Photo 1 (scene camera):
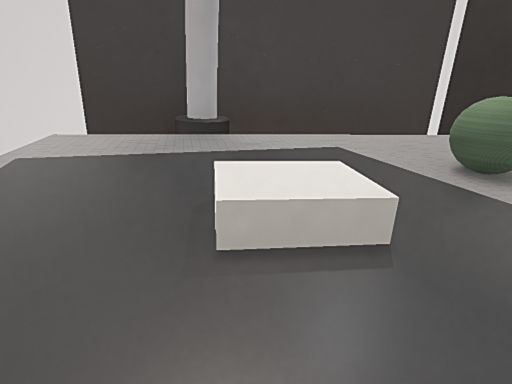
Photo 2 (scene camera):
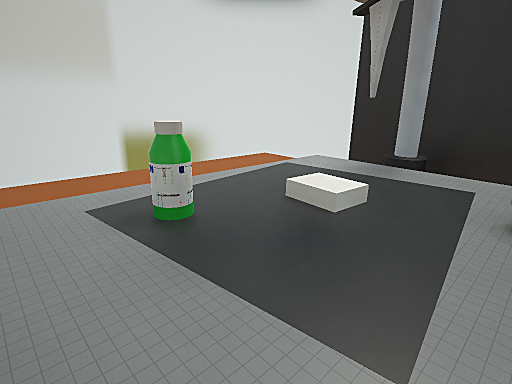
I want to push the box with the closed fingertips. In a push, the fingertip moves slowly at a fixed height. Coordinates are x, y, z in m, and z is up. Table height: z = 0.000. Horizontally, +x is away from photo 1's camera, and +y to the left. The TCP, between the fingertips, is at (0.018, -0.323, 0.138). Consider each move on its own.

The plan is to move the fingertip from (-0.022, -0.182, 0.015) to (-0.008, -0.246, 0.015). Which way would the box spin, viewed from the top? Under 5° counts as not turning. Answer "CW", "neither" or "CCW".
CCW

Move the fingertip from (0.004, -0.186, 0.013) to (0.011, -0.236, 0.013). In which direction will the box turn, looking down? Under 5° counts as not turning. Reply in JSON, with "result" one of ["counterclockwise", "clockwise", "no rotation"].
{"result": "no rotation"}

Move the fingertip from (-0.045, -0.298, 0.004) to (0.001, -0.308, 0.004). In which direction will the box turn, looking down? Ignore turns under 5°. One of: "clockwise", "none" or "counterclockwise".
counterclockwise
